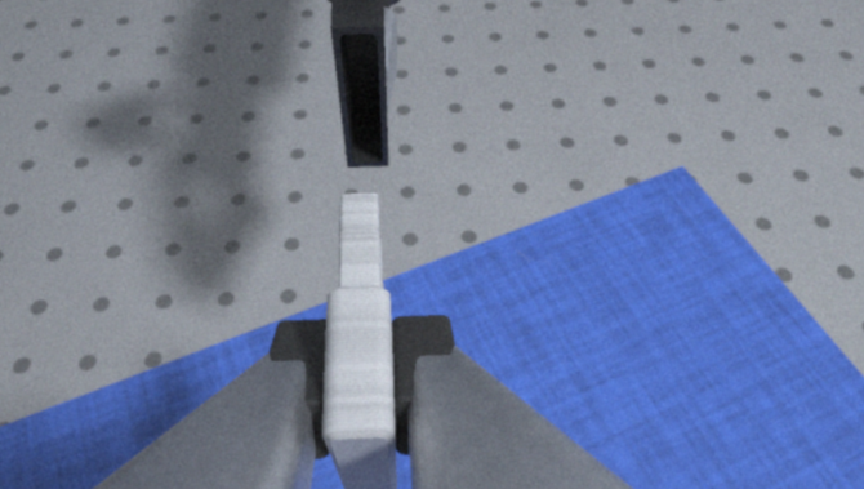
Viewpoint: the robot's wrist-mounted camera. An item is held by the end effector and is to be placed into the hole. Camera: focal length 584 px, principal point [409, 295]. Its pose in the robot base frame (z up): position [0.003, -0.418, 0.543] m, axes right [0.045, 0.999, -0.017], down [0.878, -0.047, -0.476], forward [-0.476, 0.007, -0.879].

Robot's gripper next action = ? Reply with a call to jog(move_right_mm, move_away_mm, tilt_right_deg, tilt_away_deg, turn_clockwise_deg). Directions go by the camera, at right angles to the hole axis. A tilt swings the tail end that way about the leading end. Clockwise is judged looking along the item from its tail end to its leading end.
jog(0.0, 0.0, 0, 0, 0)

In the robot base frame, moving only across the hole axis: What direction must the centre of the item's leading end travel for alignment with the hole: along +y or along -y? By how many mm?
0.0 mm

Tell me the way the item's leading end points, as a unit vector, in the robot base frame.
[-1.00, 0.00, -0.03]

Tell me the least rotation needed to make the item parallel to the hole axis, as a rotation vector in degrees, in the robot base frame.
[0, 0, 0]
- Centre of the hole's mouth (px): [363, 106]
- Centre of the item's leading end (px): [364, 247]
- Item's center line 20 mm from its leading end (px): [365, 340]
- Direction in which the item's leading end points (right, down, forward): [-0.04, -0.86, 0.51]

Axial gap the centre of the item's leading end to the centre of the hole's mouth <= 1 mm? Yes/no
No
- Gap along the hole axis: 39.5 mm
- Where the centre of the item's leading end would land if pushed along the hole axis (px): [363, 106]
